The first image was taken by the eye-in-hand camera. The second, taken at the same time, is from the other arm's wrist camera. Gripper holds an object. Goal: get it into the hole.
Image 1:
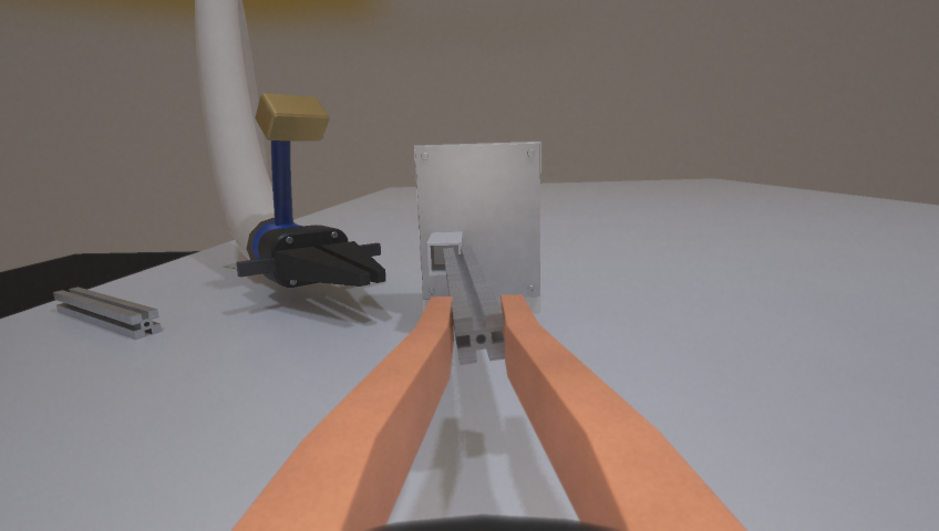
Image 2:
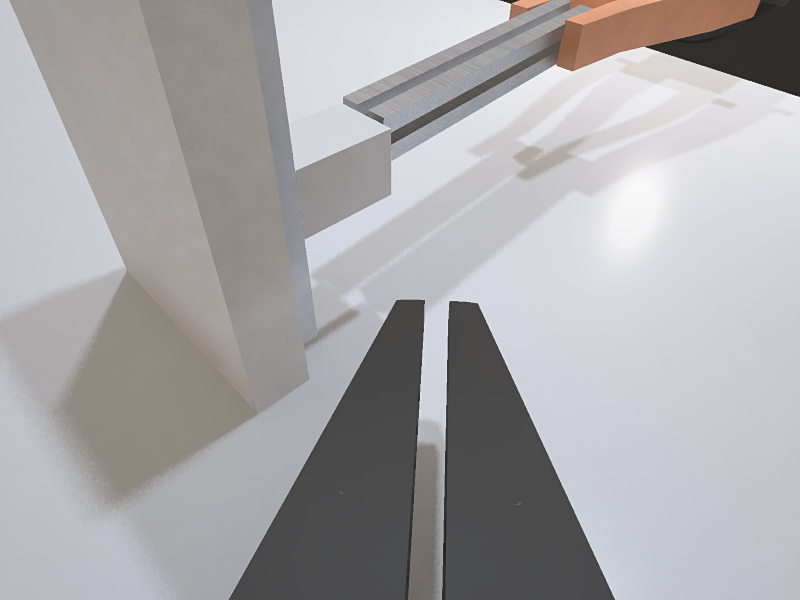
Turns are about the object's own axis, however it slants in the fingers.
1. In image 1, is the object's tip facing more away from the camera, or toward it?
away
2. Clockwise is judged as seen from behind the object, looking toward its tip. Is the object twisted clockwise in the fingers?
no
